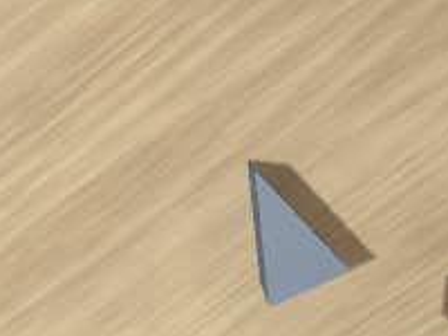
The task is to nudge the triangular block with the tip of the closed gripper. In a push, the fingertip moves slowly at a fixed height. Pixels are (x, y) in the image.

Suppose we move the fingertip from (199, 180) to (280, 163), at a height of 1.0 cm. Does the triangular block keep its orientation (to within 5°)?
No.
